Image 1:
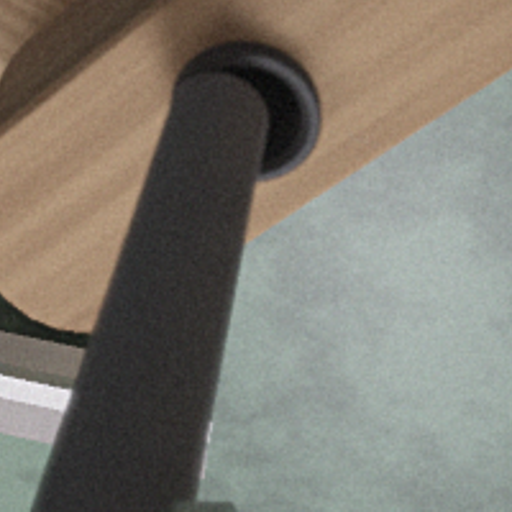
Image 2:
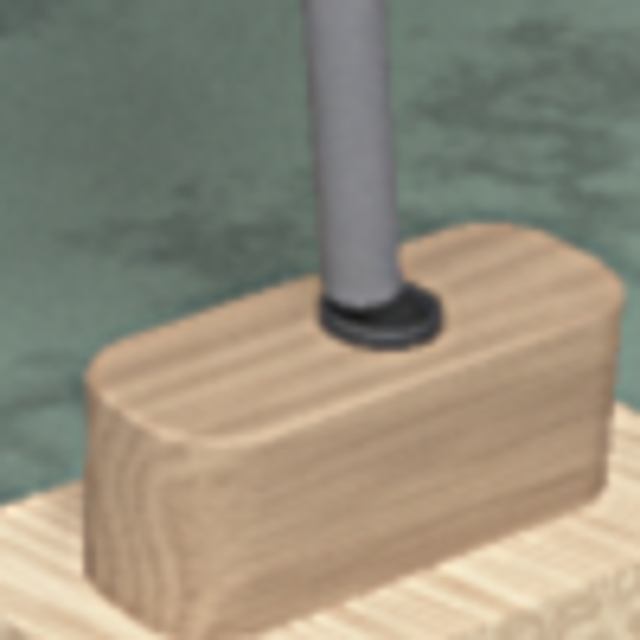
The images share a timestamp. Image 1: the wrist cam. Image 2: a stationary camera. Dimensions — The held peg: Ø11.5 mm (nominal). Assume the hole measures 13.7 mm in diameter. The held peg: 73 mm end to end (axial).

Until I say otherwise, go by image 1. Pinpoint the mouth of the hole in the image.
(244, 119)

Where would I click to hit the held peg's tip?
(218, 114)

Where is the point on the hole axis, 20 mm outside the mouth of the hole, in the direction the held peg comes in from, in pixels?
(238, 223)

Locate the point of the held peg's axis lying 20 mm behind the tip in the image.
(187, 230)

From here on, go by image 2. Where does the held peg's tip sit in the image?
(361, 284)

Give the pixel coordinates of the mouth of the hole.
(381, 303)

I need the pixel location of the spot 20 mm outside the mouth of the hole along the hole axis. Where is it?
(389, 181)

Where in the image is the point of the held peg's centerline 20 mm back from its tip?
(354, 167)

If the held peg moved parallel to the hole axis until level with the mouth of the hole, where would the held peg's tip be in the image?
(361, 296)

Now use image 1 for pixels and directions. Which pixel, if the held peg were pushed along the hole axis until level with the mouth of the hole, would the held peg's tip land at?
(219, 105)

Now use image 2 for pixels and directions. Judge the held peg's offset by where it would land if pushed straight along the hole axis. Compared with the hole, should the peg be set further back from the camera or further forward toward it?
Further forward

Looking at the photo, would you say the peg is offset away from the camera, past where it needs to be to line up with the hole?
Yes

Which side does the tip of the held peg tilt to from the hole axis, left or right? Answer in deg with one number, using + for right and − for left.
6

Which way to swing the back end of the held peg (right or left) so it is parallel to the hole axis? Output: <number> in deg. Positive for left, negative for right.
-6

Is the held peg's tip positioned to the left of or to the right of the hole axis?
Left

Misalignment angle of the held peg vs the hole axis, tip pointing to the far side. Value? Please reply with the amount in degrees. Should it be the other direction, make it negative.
5

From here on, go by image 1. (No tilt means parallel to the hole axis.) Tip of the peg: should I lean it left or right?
Left.

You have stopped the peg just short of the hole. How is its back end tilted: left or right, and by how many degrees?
Left, 5°
